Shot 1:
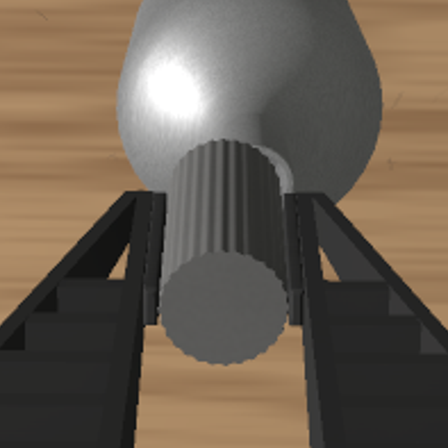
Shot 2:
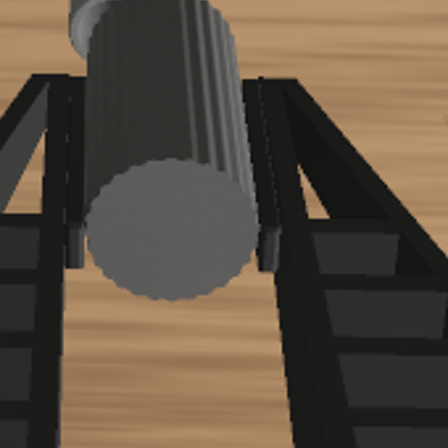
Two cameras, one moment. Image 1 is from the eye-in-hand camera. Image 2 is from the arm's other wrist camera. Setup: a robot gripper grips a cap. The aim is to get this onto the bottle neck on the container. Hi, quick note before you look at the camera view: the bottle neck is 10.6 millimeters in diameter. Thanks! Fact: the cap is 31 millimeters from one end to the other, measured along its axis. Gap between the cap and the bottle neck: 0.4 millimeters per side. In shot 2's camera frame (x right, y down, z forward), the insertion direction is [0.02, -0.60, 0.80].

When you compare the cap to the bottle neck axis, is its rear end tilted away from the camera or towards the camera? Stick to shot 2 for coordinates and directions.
Towards
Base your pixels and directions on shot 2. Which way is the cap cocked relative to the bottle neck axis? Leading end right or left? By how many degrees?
Left, 0.7°
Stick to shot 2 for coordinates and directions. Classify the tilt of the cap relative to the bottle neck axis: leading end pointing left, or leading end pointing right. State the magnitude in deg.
Left, 0.7°
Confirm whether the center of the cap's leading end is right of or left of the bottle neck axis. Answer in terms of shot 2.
Right
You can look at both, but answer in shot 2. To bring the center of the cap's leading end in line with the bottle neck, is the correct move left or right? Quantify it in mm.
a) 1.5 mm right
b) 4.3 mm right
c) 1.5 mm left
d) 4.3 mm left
d
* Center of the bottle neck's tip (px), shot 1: (255, 183)
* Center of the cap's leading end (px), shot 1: (224, 190)
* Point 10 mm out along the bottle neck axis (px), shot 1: (257, 206)
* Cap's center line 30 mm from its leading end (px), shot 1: (223, 303)
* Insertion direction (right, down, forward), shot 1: [-0.02, -0.18, 0.98]
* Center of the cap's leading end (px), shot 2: (161, 52)
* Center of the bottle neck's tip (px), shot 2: (119, 32)
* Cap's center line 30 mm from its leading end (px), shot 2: (171, 223)
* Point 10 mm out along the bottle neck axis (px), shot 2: (119, 94)
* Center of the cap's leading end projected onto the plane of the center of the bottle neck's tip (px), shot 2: (160, 33)
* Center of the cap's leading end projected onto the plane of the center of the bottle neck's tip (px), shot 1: (224, 182)
